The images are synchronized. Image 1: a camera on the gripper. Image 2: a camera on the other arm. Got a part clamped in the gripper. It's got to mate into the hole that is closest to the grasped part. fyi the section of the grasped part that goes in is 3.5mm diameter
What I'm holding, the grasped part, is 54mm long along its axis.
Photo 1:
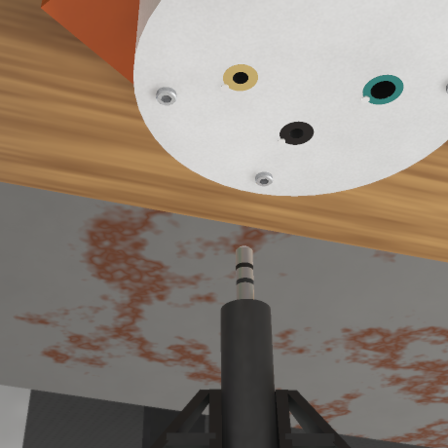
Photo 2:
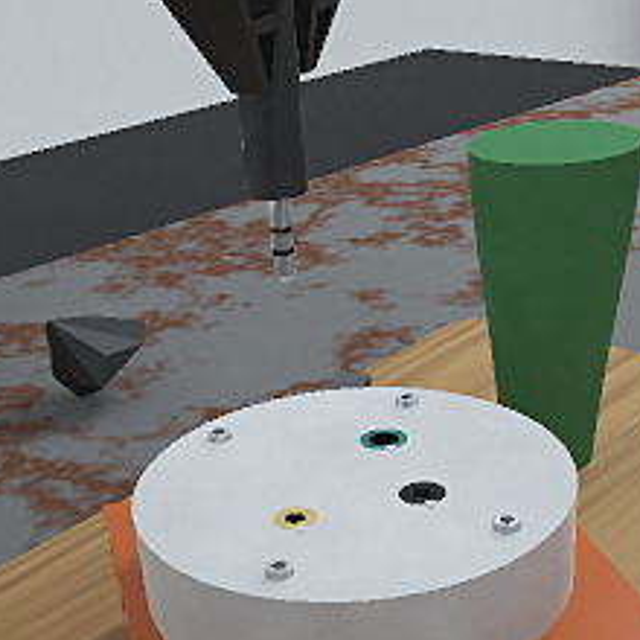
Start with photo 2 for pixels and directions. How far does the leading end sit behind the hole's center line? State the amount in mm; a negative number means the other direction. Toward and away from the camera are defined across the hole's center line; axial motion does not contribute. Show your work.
Photo 2: leading end at [285, 277], hole at [295, 518]
Photo 1: leading end at [243, 249], hole at [240, 77]
Let g be the gap along the axis, d the offset away from photo 2's camera, and s the offset to the right in photo 2
s ≈ 2.4 mm
In photo 2 it looks 39.3 mm out along the axis: 0.87 g + 0.5 d = 39.3
In photo 1 it looks -0.3 mm across the axis (right is positive): 0.91 d + 0.41 s = -0.3
Solving: g = 46.0 mm, d = -1.4 mm
Answer: -1.4

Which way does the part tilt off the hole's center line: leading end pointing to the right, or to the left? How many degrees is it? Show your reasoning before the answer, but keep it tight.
Leading end at [285, 277]
20 mm back along its center line: [274, 152]
If it were straight, that would be at [274, 152]
The difference has a component of 0.0 px to the left
At about 6.46 px/mm, that's 0.0 / 6.46 = 0.0 mm
Its tail end leans asin(0.0 / 20) = 0° that way
Answer: 0°
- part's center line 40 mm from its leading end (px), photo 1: [249, 444]
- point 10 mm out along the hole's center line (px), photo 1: [241, 109]
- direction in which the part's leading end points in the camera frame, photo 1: [0.00, -0.86, 0.51]
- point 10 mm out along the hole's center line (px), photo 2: [290, 470]
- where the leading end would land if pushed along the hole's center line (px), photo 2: [308, 520]
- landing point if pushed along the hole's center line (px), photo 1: [239, 86]

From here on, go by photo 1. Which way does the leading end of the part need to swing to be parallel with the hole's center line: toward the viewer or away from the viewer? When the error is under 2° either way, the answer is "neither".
neither
